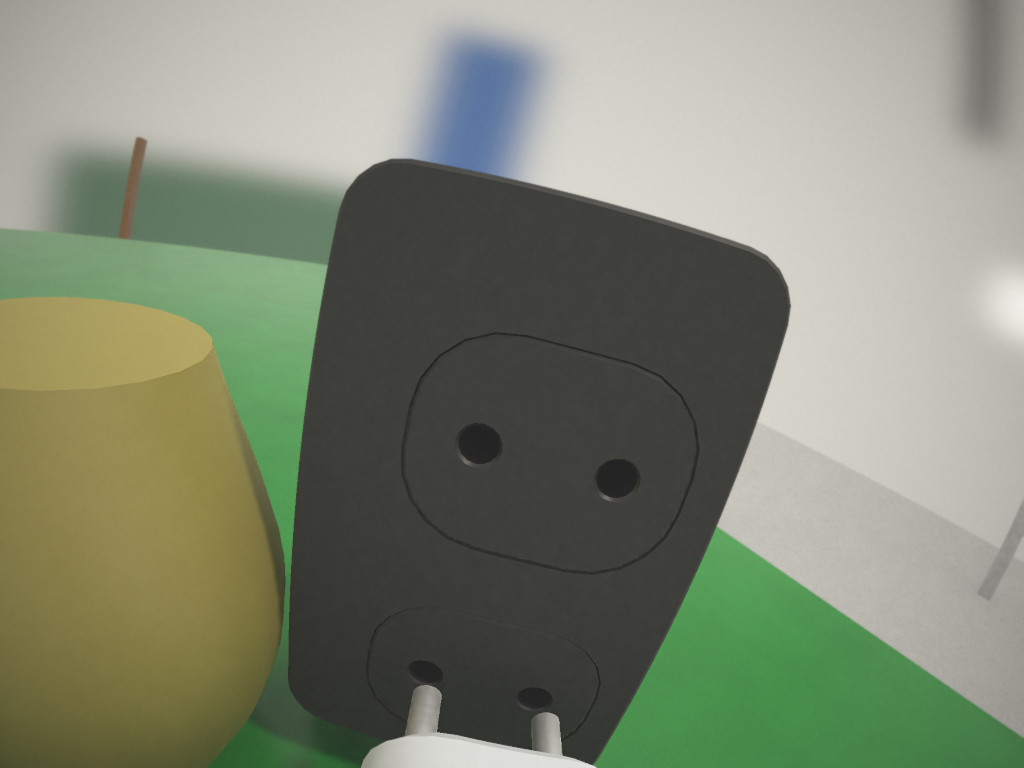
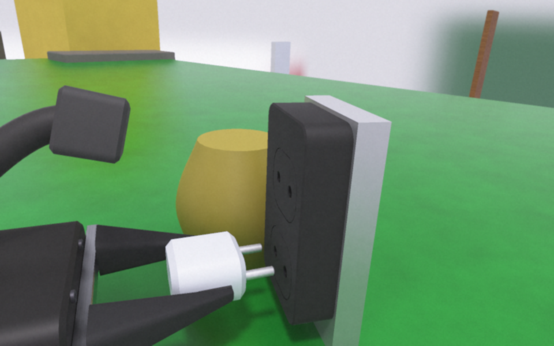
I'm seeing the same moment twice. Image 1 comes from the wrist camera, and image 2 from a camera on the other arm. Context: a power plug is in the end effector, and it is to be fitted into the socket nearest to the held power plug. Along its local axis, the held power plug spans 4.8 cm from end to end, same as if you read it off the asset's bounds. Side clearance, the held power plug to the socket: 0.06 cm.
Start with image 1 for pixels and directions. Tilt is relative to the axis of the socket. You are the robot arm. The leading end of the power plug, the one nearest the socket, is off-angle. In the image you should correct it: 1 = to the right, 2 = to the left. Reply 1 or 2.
1
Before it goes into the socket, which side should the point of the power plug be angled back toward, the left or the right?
It should be angled back toward the right.
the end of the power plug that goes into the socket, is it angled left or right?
left
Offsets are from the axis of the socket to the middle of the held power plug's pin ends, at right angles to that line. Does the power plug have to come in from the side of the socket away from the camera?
No
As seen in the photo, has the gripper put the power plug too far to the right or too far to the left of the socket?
It has put it too far to the right.
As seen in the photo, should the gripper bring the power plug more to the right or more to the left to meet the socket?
It should bring it more to the left.
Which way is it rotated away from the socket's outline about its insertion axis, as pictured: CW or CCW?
CW
